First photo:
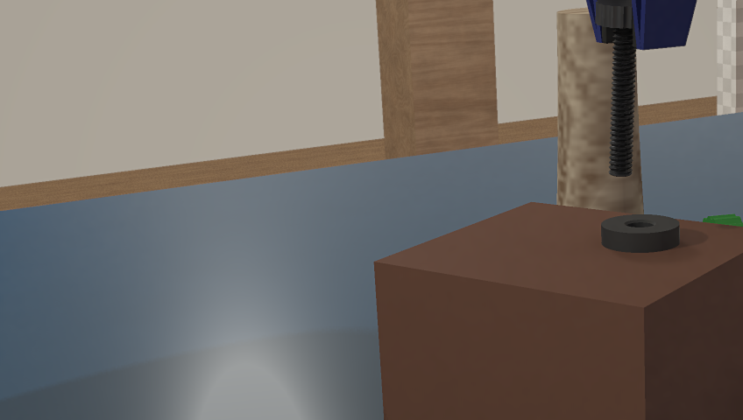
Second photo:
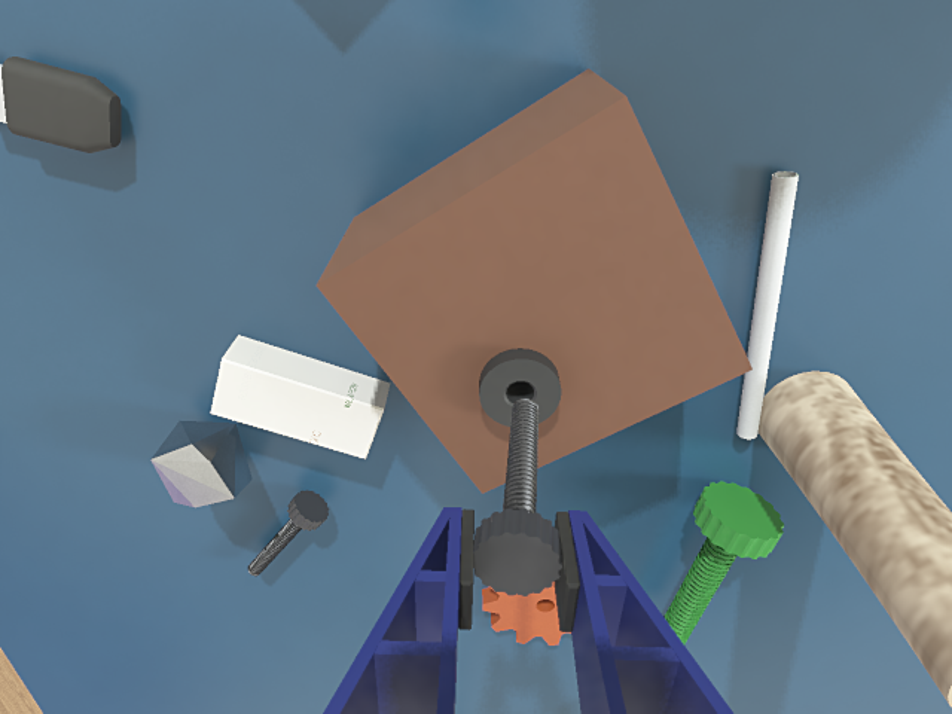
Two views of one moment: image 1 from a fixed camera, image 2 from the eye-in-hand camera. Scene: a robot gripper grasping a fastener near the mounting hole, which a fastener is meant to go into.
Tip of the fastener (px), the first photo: (620, 173)
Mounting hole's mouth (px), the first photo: (640, 223)
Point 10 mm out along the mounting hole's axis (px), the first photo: (639, 185)
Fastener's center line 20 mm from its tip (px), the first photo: (623, 96)
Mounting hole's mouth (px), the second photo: (520, 394)
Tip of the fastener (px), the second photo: (525, 408)
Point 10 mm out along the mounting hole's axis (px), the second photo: (522, 418)
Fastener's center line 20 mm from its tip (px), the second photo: (521, 468)
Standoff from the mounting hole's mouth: 13.6 mm
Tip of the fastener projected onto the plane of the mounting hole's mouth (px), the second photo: (522, 375)
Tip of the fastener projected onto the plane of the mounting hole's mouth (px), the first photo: (621, 226)
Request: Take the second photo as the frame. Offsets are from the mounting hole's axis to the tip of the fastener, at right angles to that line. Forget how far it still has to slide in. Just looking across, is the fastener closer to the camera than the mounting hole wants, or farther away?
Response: closer
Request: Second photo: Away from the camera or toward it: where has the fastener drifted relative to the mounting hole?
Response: Toward it
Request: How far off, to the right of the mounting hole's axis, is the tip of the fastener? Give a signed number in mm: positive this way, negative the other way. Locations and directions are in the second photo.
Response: 0.9
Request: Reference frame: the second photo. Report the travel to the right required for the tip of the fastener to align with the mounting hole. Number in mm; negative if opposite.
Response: -0.9
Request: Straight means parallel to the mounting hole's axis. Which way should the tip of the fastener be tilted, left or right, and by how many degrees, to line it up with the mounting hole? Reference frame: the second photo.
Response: Left, 5.4 degrees
